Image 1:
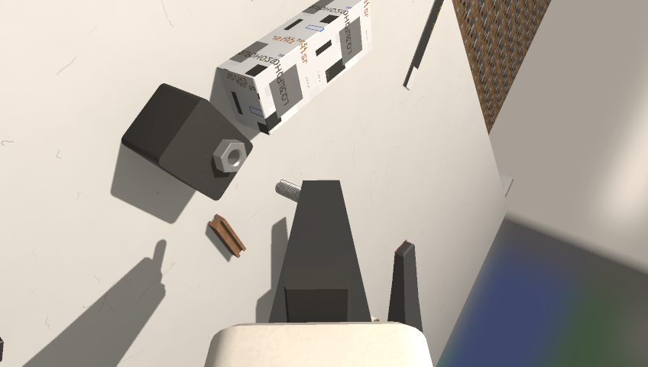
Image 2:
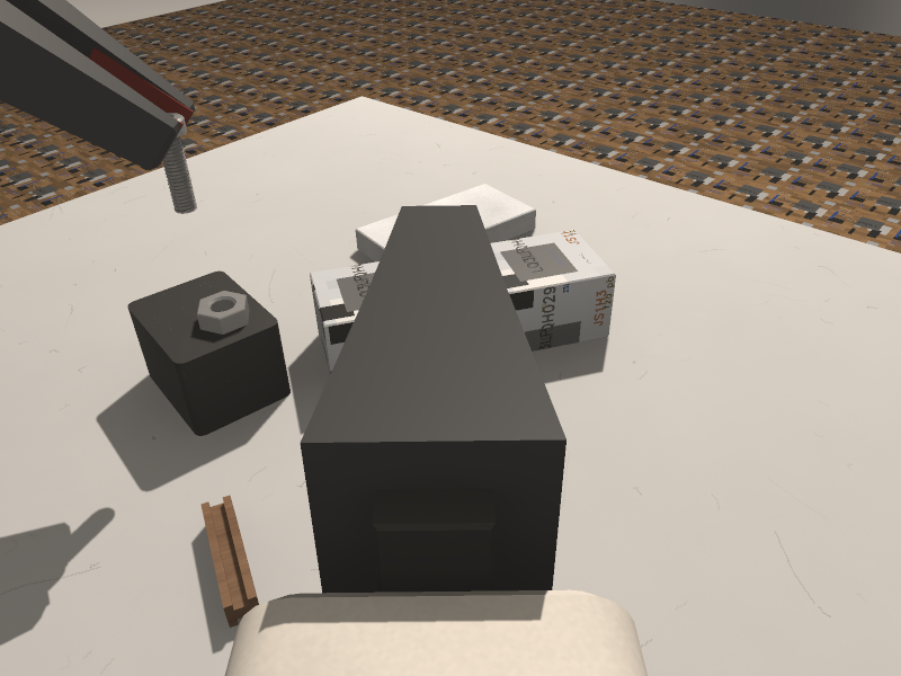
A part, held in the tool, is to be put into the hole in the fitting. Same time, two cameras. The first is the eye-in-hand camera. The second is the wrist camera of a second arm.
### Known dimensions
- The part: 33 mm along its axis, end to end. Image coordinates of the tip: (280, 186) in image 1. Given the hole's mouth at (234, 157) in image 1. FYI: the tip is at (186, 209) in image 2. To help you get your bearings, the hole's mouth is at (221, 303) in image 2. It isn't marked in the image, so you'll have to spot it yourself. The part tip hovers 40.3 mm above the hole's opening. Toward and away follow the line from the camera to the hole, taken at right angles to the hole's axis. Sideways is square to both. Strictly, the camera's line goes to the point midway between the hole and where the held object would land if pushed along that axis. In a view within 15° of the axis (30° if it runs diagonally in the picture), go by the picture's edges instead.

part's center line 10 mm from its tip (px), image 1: (294, 192)
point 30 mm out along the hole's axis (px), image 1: (272, 175)
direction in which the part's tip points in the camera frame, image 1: [-0.78, -0.33, 0.53]
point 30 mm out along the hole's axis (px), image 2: (205, 234)
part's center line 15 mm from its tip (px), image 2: (176, 169)
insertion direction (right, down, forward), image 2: [0.03, 0.81, 0.58]
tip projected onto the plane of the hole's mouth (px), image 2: (209, 304)
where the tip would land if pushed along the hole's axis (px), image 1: (228, 161)
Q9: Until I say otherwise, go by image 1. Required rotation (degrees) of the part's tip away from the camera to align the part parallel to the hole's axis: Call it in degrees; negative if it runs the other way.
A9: -1.4
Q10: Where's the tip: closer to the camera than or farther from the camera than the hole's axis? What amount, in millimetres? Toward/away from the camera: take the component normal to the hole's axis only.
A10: 3.3 mm closer
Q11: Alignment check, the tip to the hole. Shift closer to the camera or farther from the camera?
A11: farther
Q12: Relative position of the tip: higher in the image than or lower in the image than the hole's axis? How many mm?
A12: 3.2 mm lower
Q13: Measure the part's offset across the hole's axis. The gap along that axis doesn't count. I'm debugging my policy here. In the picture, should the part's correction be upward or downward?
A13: Upward
